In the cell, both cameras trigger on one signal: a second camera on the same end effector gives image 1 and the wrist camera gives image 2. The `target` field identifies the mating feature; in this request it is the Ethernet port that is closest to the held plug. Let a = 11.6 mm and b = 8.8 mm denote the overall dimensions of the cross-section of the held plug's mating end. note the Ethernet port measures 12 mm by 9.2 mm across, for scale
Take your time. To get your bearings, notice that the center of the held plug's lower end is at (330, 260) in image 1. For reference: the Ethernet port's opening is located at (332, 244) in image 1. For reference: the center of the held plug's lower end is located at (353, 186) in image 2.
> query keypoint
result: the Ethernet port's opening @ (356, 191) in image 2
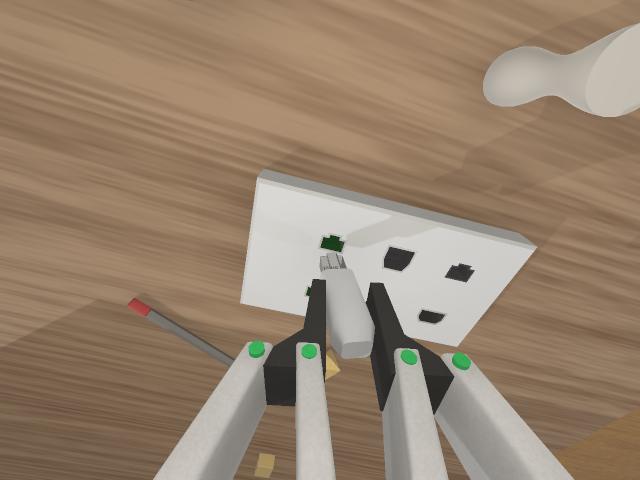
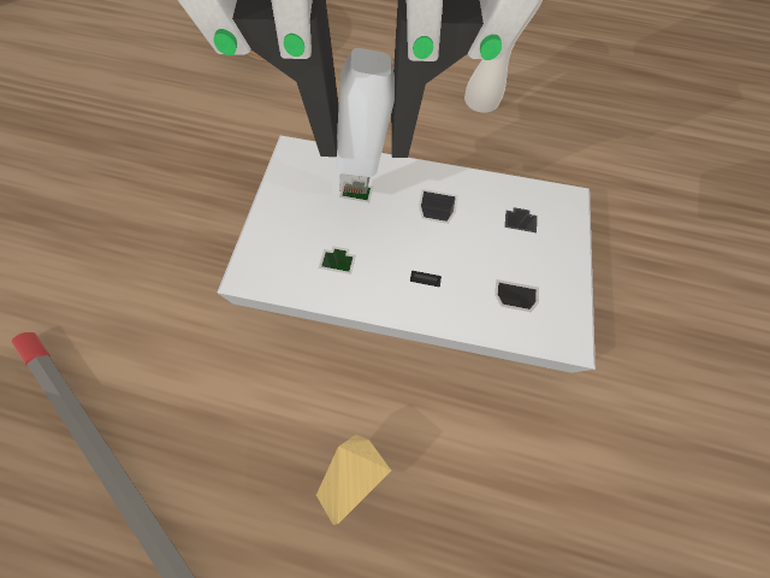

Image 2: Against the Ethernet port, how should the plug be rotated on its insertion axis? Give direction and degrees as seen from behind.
Clockwise 11°
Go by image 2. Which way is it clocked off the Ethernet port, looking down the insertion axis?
Counterclockwise
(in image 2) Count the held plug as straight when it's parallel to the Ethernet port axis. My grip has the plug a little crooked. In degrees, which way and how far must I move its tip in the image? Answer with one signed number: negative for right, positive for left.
-9°
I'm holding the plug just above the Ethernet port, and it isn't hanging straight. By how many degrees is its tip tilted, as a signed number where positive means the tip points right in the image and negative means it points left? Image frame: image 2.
-9°
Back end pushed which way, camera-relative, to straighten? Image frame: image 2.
Away from the camera.
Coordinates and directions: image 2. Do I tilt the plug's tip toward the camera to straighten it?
Yes.
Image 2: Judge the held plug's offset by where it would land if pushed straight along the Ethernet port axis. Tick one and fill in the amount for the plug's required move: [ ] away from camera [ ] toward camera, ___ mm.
Away from camera, 4.2 mm
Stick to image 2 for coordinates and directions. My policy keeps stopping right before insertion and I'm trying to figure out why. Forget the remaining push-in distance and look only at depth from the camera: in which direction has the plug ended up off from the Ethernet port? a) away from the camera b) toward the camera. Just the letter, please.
b
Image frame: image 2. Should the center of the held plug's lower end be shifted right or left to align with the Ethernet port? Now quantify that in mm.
right, 1.2 mm
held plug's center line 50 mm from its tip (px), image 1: (354, 341)
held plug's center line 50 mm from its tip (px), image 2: (369, 74)
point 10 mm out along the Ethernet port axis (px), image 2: (355, 177)
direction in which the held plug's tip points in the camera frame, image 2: [-0.17, 0.32, 0.93]
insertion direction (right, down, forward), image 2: [-0.02, 0.34, 0.94]
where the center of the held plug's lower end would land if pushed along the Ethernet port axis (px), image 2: (354, 199)
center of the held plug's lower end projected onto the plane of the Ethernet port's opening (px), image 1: (330, 251)
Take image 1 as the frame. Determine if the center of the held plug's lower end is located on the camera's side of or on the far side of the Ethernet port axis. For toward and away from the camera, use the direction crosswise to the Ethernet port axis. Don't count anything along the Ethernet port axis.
far side
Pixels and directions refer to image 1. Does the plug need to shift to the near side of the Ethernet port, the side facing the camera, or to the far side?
near
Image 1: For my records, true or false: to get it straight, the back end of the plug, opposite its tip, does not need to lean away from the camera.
True
